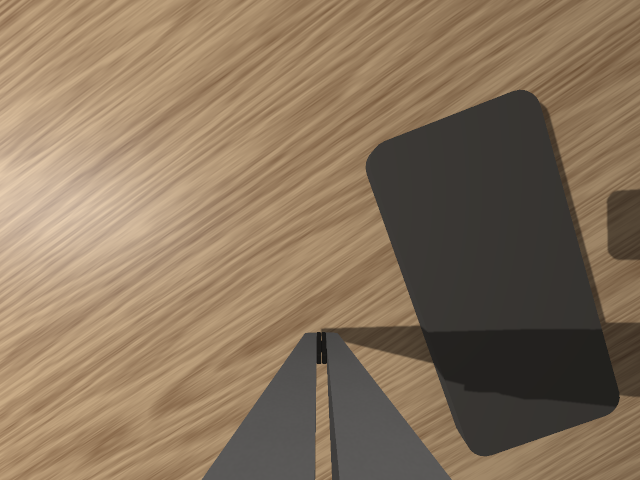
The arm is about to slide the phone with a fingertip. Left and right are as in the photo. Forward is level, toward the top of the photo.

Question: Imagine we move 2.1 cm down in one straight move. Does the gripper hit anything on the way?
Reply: Yes
